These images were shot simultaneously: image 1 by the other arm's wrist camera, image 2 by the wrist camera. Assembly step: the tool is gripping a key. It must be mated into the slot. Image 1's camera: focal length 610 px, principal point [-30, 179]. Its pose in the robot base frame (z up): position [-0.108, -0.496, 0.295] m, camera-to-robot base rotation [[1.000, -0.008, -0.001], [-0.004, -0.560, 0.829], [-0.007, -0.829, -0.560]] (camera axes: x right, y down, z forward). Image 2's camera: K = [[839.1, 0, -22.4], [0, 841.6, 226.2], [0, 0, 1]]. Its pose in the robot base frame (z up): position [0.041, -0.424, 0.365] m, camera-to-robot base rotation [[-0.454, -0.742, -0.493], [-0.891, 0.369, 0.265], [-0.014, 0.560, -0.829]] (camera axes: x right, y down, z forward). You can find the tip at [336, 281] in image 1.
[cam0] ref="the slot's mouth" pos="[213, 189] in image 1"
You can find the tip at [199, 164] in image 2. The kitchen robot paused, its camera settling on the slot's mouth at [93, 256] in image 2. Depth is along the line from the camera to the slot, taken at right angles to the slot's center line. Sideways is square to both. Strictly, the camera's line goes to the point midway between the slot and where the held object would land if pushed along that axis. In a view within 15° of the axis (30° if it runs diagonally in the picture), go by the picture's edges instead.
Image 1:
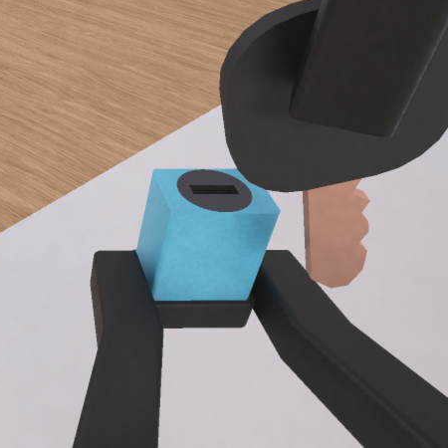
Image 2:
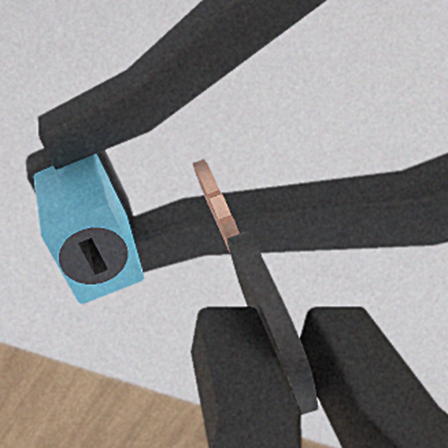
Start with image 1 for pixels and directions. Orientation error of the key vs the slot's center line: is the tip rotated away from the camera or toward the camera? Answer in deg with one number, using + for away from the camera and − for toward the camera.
+11

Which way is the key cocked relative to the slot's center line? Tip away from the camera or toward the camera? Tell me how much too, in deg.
away, 11 degrees

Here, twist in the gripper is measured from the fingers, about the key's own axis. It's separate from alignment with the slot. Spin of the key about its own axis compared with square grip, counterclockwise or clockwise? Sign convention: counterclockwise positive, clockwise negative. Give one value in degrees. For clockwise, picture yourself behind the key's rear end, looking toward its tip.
+22

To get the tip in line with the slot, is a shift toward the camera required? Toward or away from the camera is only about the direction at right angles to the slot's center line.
no

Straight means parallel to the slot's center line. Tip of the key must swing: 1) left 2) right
1

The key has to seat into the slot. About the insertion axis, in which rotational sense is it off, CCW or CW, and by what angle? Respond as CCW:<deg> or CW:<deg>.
CW:3

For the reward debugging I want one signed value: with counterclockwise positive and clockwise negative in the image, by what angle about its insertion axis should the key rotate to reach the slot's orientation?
3°
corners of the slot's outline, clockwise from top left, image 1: [188, 185], [233, 185], [239, 194], [193, 194]
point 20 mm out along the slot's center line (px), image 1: [239, 100]
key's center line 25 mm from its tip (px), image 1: [336, 162]
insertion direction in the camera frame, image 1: [0.00, 0.82, 0.58]
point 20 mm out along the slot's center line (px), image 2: [106, 318]
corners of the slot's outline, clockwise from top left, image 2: [77, 243], [91, 237], [108, 269], [94, 275]
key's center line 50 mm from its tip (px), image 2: [305, 397]
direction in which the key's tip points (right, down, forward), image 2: [-0.16, -0.76, 0.63]
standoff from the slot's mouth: 0.9 mm
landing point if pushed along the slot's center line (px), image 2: [198, 162]
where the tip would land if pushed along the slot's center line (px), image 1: [334, 285]

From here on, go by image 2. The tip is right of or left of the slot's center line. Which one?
right

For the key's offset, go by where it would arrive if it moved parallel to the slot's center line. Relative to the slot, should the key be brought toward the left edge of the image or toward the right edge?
It should be brought toward the left edge.
